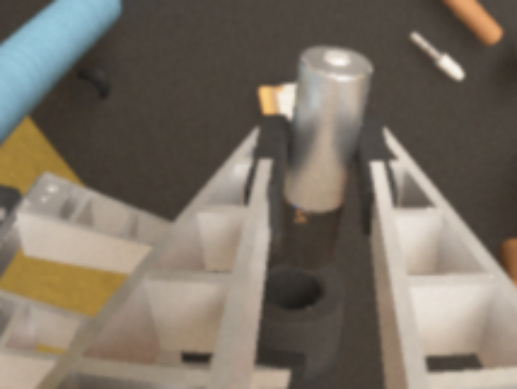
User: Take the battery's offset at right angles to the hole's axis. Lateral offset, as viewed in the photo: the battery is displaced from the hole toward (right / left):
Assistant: Right

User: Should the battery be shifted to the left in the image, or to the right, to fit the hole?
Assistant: It should be shifted to the left.

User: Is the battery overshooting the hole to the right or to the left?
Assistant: right

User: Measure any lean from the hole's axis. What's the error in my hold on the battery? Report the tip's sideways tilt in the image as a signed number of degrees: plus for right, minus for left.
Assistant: -4°

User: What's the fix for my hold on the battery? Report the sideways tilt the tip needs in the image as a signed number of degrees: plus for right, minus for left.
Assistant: 4°

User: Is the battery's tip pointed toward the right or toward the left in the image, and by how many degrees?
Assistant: Toward the left, 4°

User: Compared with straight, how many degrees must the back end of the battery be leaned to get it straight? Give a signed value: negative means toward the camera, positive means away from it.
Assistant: +4°
